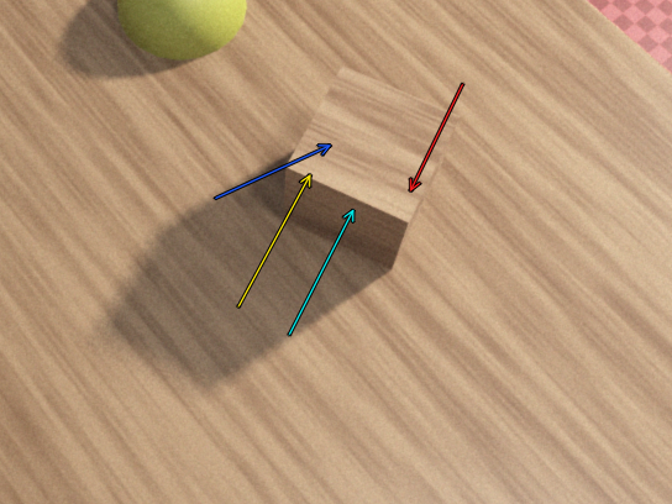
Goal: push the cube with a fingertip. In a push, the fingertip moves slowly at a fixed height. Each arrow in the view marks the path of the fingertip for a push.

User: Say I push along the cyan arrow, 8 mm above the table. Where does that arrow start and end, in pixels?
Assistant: From [289, 334] to [353, 210]

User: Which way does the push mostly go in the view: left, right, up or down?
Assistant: up

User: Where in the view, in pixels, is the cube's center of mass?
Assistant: [367, 170]

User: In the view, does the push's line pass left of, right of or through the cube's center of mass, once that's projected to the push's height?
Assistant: Through it

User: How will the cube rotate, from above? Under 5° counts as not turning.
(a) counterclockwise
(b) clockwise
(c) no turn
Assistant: c
